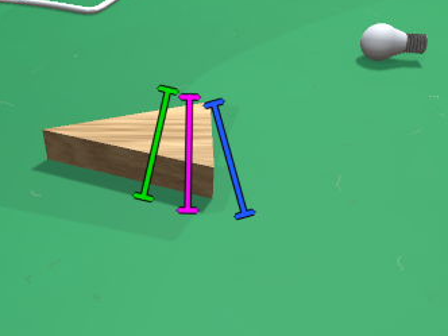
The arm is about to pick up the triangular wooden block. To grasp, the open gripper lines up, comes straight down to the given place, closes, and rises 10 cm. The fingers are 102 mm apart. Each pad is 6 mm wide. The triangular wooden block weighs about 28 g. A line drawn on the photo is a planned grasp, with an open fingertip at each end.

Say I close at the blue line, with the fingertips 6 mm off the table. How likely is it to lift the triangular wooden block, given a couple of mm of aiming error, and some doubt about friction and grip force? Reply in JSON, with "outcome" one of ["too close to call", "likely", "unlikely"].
{"outcome": "unlikely"}
